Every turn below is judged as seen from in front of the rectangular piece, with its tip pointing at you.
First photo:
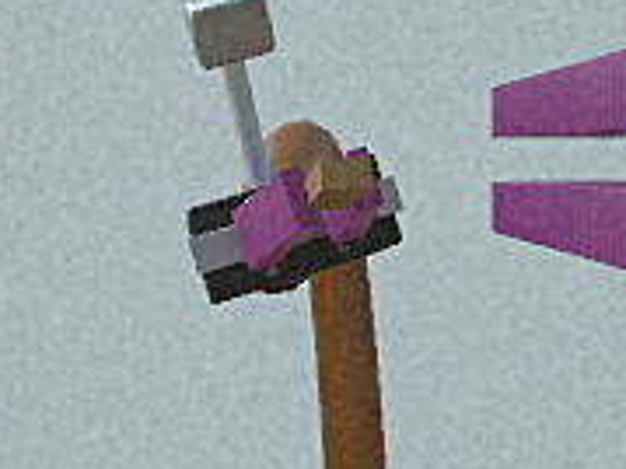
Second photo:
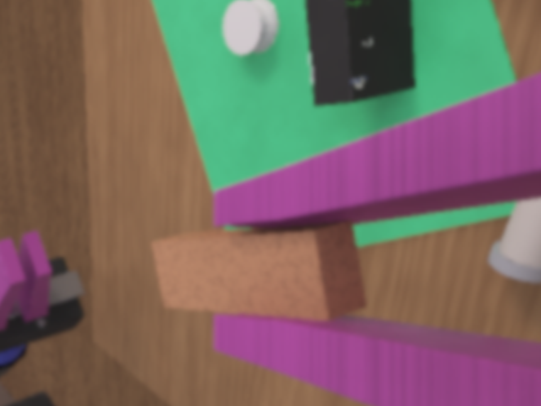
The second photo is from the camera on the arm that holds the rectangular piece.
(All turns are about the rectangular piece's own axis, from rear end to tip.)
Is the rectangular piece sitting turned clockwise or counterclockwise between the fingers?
clockwise
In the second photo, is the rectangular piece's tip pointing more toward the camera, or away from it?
away
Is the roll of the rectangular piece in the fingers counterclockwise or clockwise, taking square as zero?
clockwise
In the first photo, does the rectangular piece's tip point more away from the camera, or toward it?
toward
